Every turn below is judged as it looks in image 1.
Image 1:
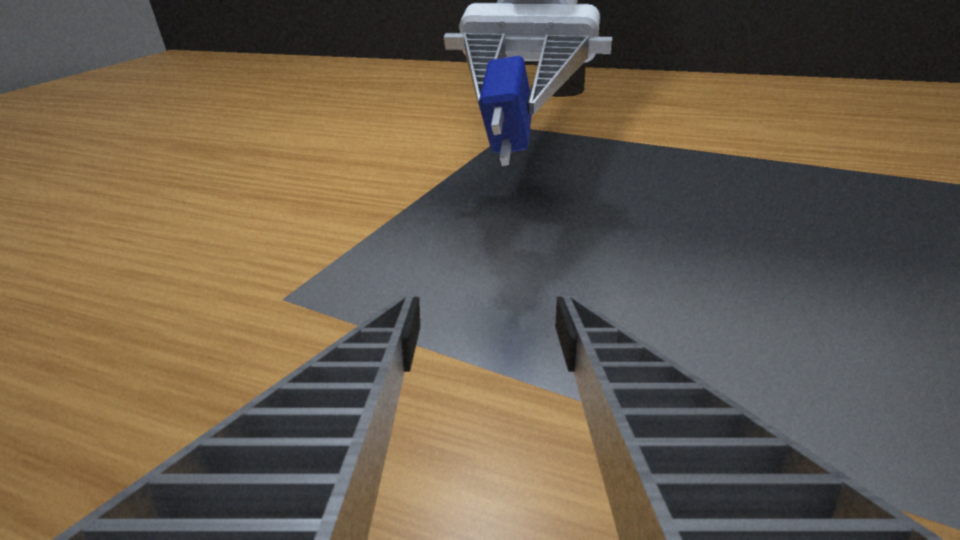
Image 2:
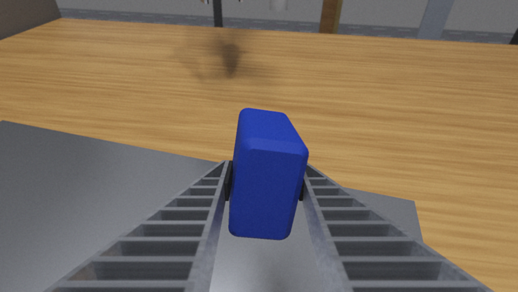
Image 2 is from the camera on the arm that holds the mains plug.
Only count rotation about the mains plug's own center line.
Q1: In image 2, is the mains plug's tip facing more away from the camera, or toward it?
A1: Away
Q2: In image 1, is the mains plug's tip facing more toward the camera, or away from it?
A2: Toward
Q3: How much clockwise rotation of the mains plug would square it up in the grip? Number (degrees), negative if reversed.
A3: 9
